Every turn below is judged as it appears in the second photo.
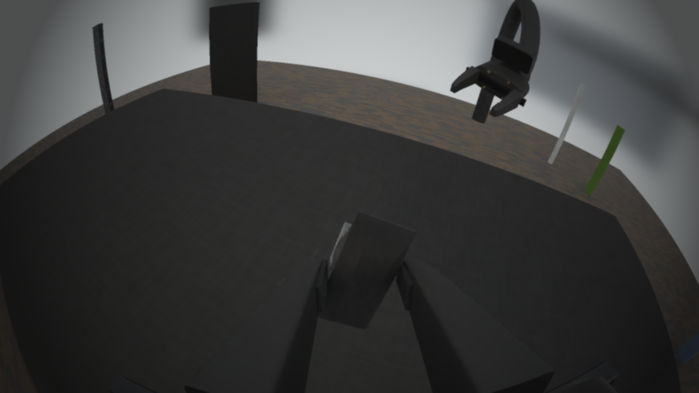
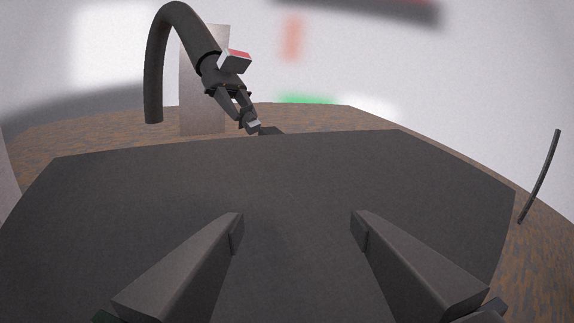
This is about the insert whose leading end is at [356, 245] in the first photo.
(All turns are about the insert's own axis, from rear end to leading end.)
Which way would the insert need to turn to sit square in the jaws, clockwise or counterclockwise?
Clockwise
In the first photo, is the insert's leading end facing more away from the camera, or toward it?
Away
